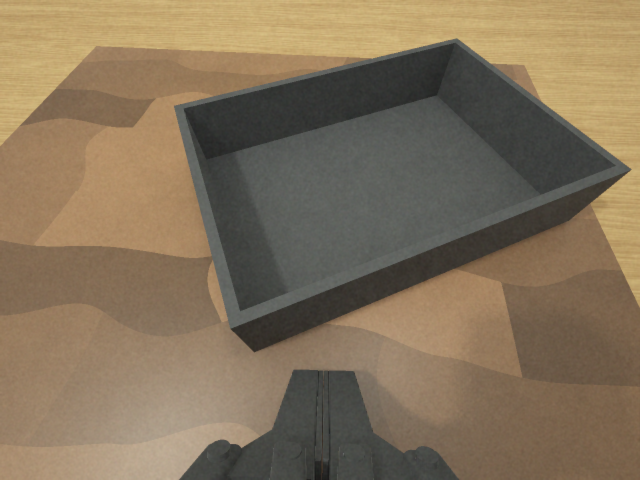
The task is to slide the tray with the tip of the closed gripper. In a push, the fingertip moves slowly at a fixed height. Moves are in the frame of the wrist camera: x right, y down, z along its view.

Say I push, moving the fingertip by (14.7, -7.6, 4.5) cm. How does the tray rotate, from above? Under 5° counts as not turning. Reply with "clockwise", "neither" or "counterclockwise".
neither
